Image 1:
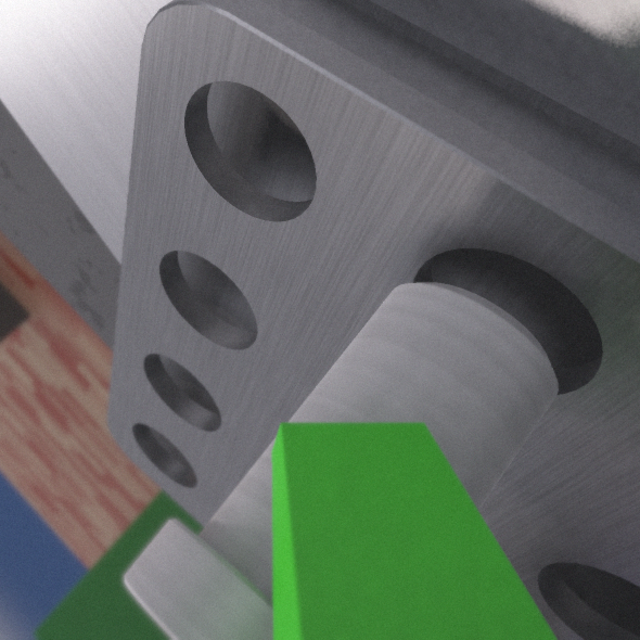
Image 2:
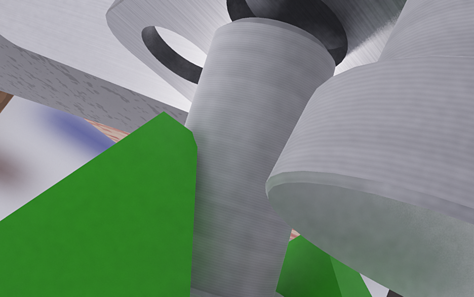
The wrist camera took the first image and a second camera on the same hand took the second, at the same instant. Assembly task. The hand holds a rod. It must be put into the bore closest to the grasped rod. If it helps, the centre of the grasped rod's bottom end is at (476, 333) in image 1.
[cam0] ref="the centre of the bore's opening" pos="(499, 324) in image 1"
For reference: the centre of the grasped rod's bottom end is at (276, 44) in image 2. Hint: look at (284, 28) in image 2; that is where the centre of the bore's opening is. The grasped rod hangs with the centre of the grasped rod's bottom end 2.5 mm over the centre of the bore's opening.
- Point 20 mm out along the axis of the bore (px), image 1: (421, 434)
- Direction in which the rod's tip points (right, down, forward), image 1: [0.66, -0.71, 0.26]
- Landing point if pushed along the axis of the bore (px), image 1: (485, 321)
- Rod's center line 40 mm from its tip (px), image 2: (210, 266)

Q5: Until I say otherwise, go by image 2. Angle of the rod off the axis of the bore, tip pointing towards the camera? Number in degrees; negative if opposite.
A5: 6.9
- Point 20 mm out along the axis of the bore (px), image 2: (230, 122)
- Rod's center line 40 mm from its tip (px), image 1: (282, 595)

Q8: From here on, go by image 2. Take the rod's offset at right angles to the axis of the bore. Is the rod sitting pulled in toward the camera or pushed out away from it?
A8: Pushed out away from the camera, 1.8 mm.

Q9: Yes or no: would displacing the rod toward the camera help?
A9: Yes
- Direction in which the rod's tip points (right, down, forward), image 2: [0.28, -0.95, 0.15]
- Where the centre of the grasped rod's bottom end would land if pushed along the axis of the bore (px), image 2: (282, 34)

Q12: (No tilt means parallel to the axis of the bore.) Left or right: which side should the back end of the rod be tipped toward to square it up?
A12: Left

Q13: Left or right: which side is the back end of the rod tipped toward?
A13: Right
